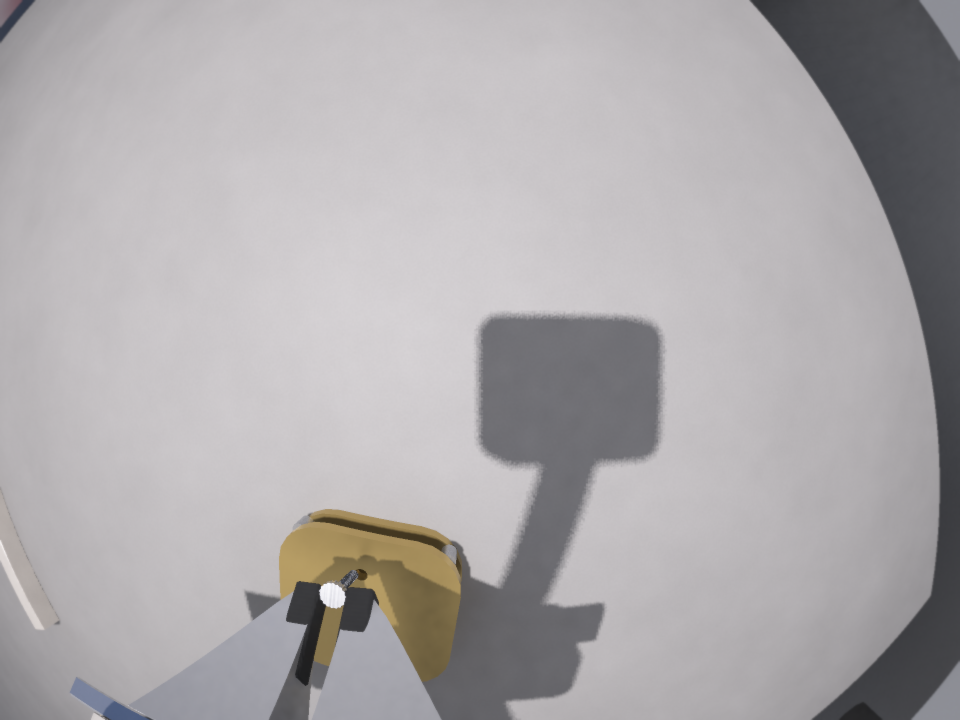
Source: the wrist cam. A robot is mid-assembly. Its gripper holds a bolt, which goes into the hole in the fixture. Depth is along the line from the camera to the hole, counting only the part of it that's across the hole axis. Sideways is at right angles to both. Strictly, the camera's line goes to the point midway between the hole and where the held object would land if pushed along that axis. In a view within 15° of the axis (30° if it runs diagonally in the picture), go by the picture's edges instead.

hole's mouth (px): [360, 574]
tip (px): [353, 574]
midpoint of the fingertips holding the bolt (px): [337, 592]
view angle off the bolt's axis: 25.8°
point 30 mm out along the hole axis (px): [332, 632]
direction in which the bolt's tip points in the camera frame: [0.00, 0.20, 0.98]
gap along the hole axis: 6 mm
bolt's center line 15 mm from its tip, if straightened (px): [339, 601]
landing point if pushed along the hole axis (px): [359, 564]

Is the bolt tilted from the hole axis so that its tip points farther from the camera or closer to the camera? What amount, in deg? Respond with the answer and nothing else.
farther, 10.8°

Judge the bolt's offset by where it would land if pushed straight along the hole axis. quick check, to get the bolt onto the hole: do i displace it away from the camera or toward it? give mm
away from the camera, 3 mm

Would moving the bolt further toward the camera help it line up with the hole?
No

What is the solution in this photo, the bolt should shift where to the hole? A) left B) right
B

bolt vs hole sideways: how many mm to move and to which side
2 mm, right

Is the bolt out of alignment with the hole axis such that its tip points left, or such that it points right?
right

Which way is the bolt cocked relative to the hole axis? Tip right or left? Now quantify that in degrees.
right, 6.7°
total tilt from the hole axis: 12.7°
